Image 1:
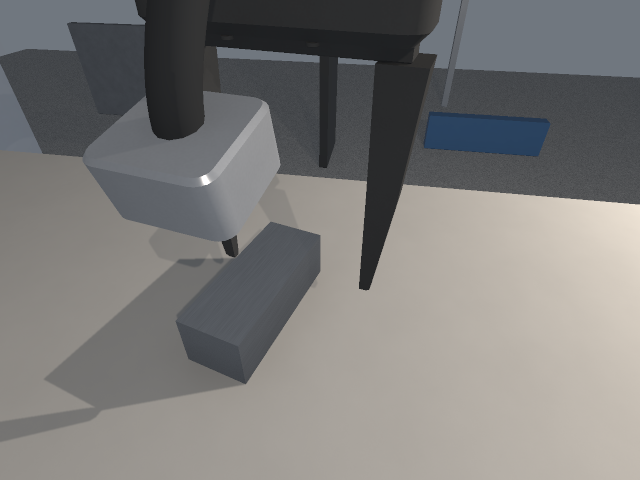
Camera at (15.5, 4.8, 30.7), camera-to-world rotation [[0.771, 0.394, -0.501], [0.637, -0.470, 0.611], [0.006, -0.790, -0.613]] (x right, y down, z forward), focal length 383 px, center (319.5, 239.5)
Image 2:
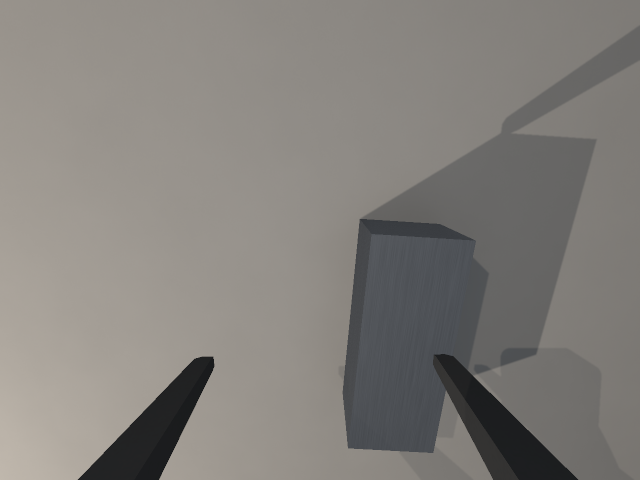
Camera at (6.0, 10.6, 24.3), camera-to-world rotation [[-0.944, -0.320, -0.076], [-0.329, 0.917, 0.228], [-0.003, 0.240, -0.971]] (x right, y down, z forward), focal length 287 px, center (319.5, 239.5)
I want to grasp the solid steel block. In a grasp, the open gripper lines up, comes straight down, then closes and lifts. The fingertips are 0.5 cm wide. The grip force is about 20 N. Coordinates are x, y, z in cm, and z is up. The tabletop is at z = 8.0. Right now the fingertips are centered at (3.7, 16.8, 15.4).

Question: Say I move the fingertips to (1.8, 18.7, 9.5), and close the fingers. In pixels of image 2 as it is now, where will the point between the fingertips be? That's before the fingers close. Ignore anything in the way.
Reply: (343, 329)

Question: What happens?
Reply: A finger hits the solid steel block on the way in.

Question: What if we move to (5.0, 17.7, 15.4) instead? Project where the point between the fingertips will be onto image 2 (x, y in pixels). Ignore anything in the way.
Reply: (281, 371)

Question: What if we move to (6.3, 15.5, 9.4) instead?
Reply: (285, 253)
